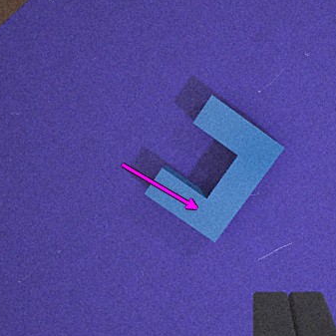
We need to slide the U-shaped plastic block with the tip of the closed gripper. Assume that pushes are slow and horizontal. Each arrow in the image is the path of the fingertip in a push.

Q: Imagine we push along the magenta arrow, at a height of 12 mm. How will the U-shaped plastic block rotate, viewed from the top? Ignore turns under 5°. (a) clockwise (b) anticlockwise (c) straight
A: b
